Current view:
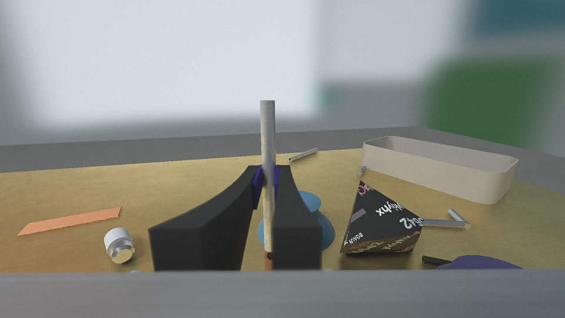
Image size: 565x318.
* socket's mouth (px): (274, 255)
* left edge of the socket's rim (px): (266, 255)
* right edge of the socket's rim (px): (282, 255)
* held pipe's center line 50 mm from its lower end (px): (269, 179)
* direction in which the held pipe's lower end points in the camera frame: [0.01, 0.98, 0.22]
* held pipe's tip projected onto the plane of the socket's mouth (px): (271, 255)
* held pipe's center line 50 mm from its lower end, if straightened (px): (270, 181)

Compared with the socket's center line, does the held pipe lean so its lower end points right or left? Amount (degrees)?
right, 0.6 degrees

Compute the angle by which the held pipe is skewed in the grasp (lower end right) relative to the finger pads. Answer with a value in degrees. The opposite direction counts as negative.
0.0

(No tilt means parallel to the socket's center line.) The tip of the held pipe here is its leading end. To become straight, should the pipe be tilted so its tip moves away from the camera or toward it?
It should be tilted so its tip moves away from the camera.

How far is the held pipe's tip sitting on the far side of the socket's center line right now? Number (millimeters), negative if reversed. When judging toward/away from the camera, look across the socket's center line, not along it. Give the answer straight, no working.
-0.4
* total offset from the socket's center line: 2.5 mm
